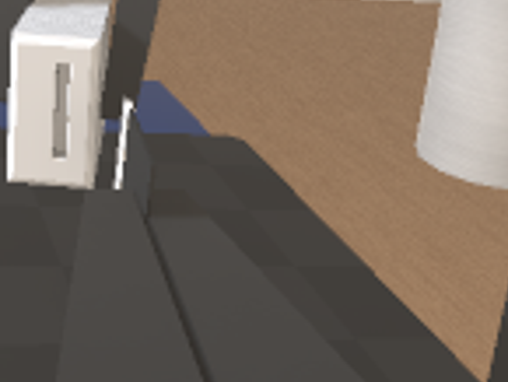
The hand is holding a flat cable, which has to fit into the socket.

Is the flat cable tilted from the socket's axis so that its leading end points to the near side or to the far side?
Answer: far side
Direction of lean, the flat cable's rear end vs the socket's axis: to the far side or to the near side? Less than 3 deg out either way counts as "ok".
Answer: near side
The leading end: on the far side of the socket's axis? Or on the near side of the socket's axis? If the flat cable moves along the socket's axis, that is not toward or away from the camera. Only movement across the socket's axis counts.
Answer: far side
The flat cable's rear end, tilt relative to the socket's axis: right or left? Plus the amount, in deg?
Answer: right, 5 deg
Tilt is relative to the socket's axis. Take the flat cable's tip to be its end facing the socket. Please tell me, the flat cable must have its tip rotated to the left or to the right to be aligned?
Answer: To the right.
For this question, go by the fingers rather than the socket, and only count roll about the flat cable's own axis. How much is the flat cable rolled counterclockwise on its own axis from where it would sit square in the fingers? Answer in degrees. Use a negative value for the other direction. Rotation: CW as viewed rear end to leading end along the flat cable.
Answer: -6
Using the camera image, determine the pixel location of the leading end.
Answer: (121, 143)
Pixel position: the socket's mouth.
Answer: (61, 112)
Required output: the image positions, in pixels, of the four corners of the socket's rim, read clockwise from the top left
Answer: (57, 63), (70, 64), (65, 159), (52, 158)
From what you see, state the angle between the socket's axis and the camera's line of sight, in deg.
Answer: 20 deg
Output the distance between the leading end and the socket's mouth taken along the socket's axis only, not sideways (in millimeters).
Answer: 1 mm
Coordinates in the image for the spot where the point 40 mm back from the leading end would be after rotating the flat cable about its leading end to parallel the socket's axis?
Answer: (109, 241)
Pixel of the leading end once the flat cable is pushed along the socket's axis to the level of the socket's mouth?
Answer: (122, 140)
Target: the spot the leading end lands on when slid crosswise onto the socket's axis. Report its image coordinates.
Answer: (60, 114)
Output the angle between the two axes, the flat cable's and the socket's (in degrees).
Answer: 10 deg
